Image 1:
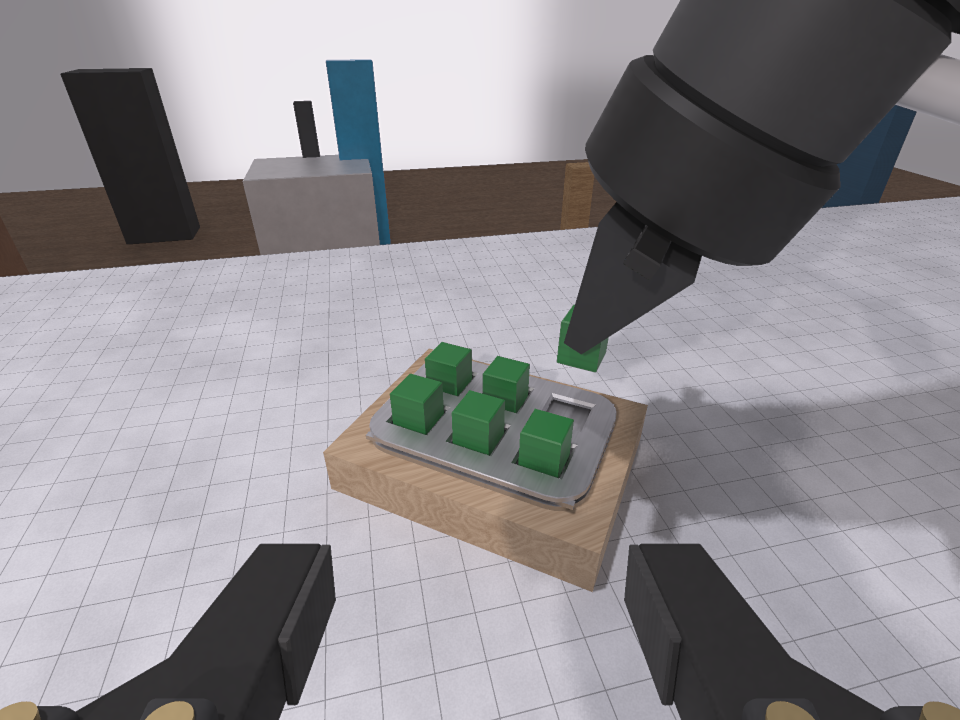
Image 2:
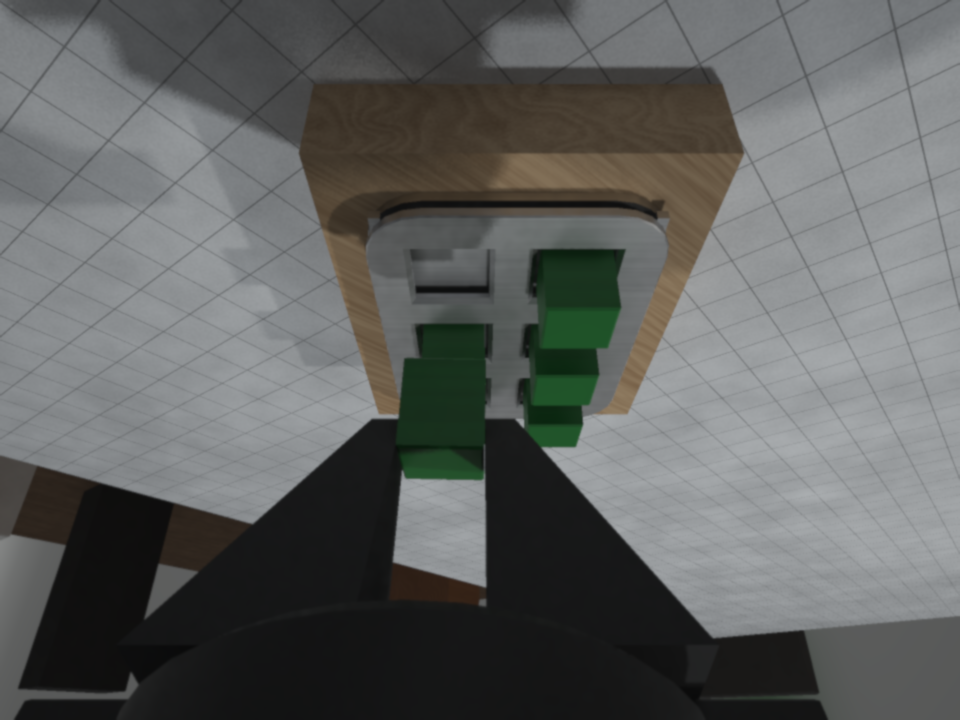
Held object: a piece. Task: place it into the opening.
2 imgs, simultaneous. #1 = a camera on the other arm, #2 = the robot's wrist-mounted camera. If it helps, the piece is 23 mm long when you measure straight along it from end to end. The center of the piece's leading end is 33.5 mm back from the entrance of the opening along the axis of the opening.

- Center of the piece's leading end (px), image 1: (581, 358)
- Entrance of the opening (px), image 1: (566, 411)
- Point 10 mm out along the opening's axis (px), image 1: (568, 396)
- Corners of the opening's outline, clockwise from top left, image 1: (553, 394), (592, 405), (581, 430), (539, 418)
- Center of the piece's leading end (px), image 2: (447, 377)
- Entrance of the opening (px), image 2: (451, 278)
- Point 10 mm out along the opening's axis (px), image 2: (450, 308)
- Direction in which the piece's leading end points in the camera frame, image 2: [0.02, -0.85, 0.53]
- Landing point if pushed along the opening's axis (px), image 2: (450, 268)
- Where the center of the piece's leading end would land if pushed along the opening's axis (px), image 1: (574, 413)
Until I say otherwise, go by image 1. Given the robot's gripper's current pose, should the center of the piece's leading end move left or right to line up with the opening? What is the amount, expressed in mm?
Left, 4 mm
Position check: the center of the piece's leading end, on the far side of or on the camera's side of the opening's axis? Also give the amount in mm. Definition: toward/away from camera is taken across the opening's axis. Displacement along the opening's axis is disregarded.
Camera's side, 1 mm
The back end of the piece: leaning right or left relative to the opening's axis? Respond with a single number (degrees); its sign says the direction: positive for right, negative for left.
+1
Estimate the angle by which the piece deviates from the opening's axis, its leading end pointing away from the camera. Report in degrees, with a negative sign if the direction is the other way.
-1
